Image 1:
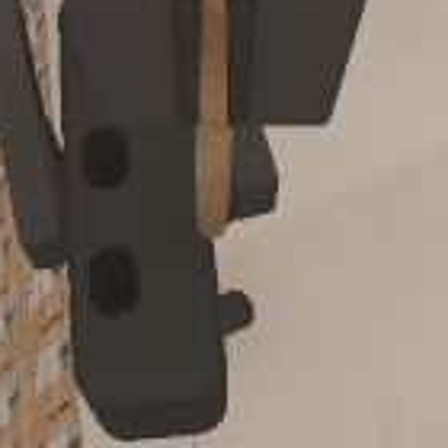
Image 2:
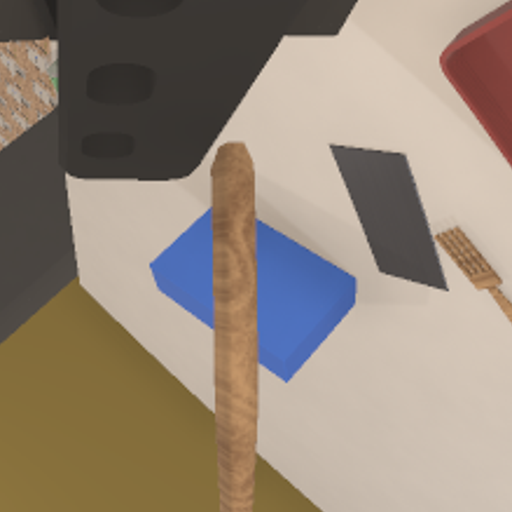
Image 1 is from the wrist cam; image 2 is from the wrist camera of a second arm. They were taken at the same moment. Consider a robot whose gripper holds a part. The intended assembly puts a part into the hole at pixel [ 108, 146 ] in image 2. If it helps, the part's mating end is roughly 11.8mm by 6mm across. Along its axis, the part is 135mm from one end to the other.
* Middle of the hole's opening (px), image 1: (113, 281)
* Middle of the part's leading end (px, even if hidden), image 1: (212, 217)
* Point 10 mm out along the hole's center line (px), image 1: (107, 262)
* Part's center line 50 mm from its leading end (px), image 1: (213, 127)
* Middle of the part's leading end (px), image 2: (231, 144)
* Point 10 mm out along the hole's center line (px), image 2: (108, 195)
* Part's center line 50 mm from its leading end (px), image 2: (236, 412)
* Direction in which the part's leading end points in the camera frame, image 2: [-0.02, -0.99, 0.12]
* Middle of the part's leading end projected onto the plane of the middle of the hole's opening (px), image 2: (230, 130)
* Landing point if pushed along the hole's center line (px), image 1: (212, 223)

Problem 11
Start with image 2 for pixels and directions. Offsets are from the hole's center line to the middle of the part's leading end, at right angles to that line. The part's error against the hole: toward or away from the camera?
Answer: Toward

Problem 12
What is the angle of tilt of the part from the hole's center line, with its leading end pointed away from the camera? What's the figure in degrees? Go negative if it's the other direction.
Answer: -8.7

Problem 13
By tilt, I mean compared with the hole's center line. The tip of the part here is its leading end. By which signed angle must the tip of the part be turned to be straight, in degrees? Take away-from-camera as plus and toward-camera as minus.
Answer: +8.7°

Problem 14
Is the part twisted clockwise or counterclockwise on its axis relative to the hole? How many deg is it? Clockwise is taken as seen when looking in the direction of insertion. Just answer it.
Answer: Clockwise, 6.6 deg

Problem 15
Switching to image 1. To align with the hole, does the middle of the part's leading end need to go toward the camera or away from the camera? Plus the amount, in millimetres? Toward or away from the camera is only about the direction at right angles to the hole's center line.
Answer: Toward, 9.2 mm
